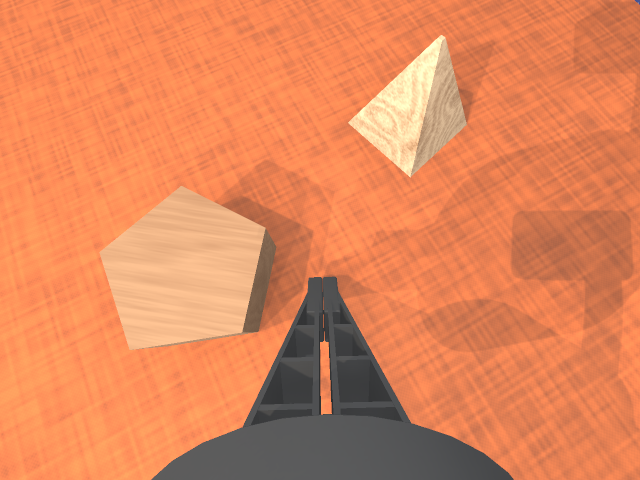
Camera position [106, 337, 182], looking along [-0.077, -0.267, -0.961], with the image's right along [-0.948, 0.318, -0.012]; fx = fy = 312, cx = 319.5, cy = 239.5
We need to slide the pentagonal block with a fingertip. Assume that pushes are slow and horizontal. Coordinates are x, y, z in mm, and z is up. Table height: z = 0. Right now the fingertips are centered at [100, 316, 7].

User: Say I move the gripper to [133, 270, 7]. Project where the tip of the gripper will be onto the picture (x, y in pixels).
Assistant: [245, 233]

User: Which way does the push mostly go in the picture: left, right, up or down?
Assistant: left

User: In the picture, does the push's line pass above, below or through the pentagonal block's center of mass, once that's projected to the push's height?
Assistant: Above it

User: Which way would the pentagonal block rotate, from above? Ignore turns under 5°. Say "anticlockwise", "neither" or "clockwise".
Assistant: anticlockwise

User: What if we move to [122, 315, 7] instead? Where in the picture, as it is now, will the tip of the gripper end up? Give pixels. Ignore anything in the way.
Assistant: [284, 301]
